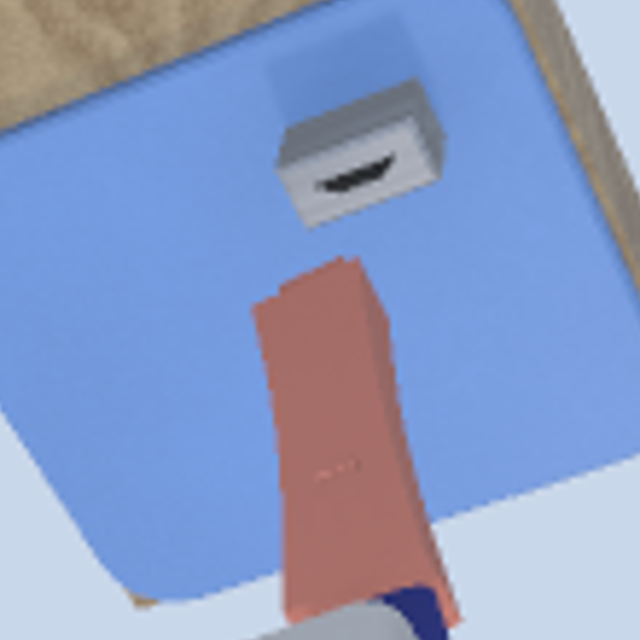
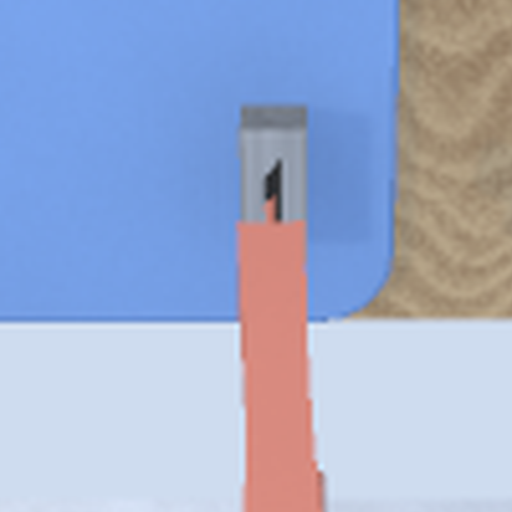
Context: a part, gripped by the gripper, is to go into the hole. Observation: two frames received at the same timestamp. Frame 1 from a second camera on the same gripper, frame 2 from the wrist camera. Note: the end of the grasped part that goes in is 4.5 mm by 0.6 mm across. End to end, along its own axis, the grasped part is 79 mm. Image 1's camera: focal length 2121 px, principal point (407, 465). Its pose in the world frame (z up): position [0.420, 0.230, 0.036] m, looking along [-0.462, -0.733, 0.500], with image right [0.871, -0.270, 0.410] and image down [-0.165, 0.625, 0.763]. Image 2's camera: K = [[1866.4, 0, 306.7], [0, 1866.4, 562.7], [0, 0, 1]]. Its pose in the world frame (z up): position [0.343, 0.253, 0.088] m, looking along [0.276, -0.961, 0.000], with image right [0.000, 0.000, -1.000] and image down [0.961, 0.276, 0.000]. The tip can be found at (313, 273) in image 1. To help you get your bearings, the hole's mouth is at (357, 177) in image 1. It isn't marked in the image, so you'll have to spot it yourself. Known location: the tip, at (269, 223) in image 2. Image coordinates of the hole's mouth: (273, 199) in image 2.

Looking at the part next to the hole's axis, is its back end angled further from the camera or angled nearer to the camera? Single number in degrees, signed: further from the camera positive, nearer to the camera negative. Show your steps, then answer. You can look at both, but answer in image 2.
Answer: Tip at (269, 223)
20 mm back along its center line: (276, 399)
If it were straight, that would be at (263, 338)
The difference has a component of 63.0 px further from the camera
At about 15.89 px/mm, that's 63.0 / 15.89 = 4.0 mm
Its back end leans asin(4.0 / 20) = 12° that way, so its tip points nearer to the camera
Final answer: 12
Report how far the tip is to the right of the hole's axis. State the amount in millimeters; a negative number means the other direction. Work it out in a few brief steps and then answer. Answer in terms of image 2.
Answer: Tip at (269, 223), hole at (273, 199)
Gap along the axis ≈ 11.3 mm
Pushed straight in, it lands at (272, 171)
Its miss has a component of 2.7 px to the left
Scale that way ≈ 13.83 px/mm
Offset = 2.7 / 13.83 = 0.2 mm
Final answer: -0.2
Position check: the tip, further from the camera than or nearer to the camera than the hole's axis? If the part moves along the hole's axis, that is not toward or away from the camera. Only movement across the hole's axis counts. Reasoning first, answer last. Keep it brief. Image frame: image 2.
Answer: Image 2: tip at (269, 223), hole at (273, 199)
Image 1: tip at (313, 273), hole at (357, 177)
Let g be the gap along the axis, d the offset away from image 2's camera, and s the offset to the right in image 2
s ≈ -0.2 mm
In image 2 it looks 1.6 mm out along the axis: 0.31 g + 0.95 d = 1.6
In image 1 it looks 6.3 mm out along the axis: 0.46 g - 0.45 d - 0.76 s = 6.3
Solving: g = 11.4 mm, d = -2.0 mm
Final answer: nearer
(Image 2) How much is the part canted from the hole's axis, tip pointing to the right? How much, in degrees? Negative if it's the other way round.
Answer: -3
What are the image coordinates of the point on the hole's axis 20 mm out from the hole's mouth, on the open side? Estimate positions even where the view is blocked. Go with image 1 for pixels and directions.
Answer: (330, 334)
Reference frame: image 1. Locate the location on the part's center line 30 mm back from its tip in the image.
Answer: (354, 509)
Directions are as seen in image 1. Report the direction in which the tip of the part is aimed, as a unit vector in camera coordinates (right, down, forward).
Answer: [-0.11, -0.47, 0.88]
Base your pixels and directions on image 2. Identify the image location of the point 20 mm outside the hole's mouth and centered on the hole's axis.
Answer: (268, 300)
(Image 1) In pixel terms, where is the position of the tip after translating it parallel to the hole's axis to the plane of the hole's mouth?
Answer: (329, 189)
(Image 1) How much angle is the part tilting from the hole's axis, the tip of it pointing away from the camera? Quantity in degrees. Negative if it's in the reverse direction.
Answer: 8
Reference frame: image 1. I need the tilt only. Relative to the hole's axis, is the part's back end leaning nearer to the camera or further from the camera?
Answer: nearer
